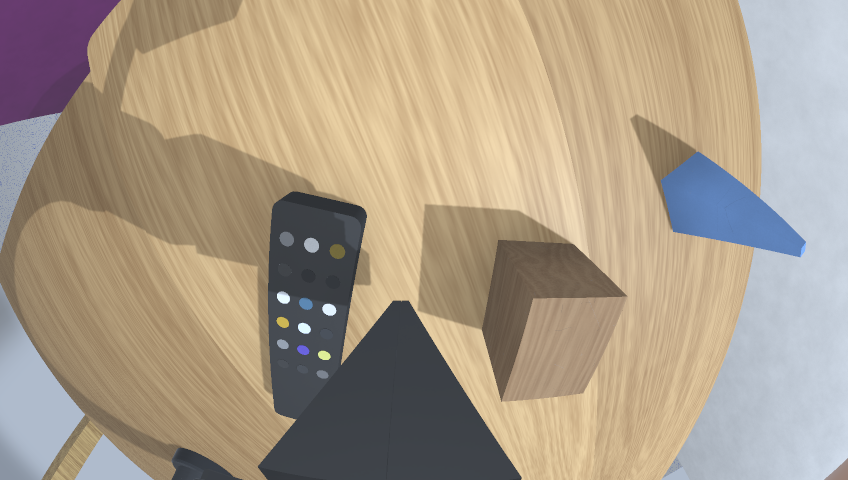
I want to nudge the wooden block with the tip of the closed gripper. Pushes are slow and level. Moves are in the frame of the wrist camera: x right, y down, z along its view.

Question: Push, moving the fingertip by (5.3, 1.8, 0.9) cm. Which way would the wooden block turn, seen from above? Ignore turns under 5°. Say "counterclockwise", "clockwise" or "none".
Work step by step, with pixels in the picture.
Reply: The push goes from (401, 315) to (513, 345).
In the picture, it goes mostly right.
The center of mass is at (543, 317).
The push's line passes below the center of mass.
Pushing right, below the center of mass, turns it counterclockwise.
Answer: counterclockwise

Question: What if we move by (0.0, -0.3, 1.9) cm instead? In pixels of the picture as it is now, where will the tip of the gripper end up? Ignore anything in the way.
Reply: (404, 300)

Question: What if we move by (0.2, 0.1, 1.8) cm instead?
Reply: (408, 308)

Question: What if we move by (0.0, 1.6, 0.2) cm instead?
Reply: (402, 349)

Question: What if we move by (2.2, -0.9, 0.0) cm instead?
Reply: (452, 294)
